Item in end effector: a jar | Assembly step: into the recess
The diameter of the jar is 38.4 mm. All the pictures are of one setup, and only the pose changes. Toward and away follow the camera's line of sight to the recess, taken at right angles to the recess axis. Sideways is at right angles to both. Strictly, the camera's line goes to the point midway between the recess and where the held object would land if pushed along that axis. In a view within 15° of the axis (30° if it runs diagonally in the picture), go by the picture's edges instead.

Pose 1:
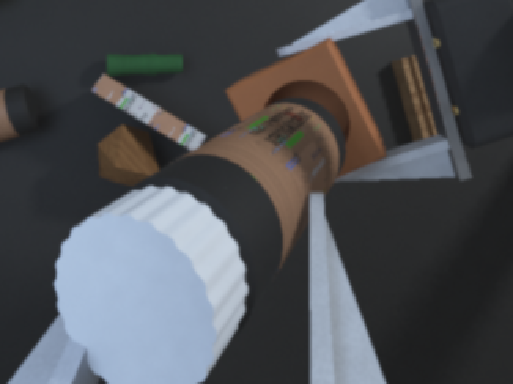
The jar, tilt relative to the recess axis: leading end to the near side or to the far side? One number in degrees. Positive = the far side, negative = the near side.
-5
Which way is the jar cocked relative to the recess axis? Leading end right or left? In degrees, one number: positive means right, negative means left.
12
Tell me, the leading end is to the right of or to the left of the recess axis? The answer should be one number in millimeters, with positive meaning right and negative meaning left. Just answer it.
1
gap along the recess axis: 24 mm

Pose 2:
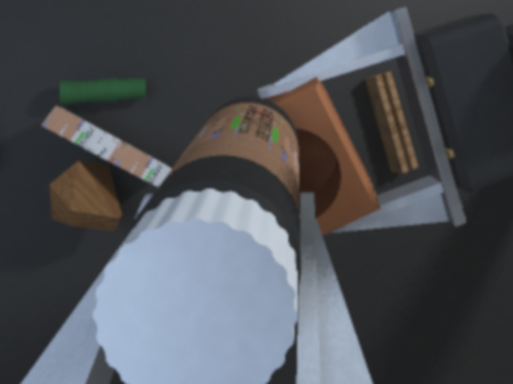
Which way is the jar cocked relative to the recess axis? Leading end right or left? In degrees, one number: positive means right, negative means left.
-2
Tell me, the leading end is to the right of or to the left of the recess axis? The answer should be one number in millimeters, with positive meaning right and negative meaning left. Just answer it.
-20
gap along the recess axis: 1 mm

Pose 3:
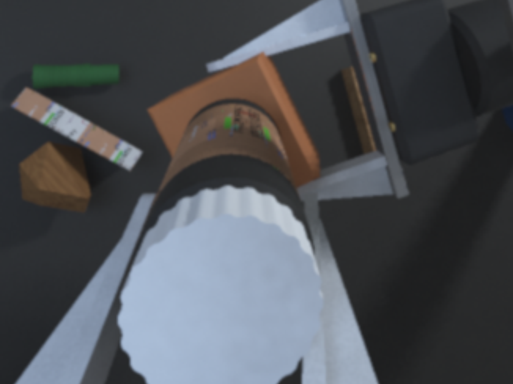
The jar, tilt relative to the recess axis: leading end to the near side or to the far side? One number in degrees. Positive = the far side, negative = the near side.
5
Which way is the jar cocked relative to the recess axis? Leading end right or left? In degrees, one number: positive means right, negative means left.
-8
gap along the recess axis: 9 mm

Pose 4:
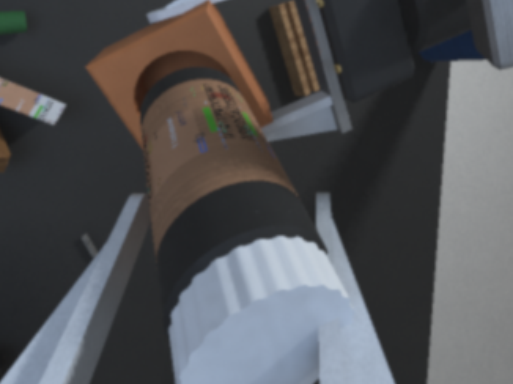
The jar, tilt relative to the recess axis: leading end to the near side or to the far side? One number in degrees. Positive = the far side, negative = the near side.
-6
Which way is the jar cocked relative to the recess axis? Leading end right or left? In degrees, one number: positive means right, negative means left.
-14
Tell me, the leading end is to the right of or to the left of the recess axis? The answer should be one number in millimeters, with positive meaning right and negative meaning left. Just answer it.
3
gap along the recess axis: 13 mm

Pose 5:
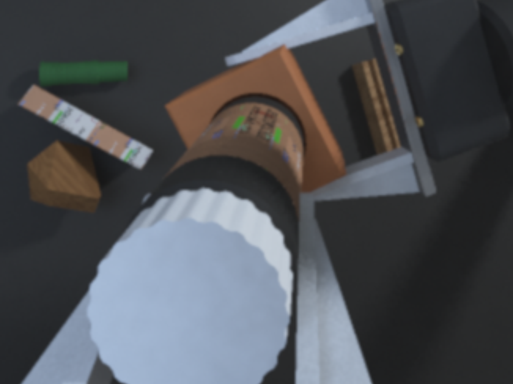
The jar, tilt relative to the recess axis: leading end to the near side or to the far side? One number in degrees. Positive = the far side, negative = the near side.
0
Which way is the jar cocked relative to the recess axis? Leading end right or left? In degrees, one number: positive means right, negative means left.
0
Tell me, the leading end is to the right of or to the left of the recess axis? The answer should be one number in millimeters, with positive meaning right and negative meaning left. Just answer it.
0
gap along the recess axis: 0 mm
